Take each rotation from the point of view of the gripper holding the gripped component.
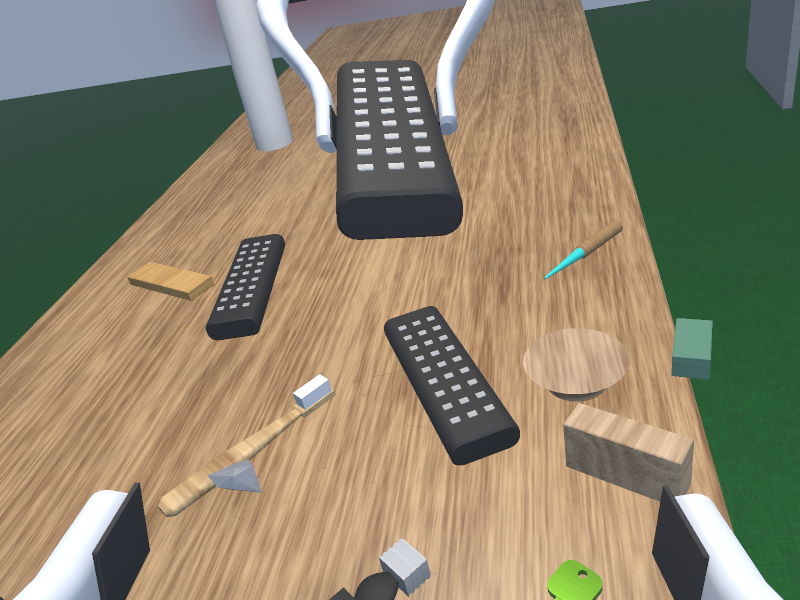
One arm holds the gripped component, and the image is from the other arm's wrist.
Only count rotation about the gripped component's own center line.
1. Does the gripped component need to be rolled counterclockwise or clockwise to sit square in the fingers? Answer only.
clockwise
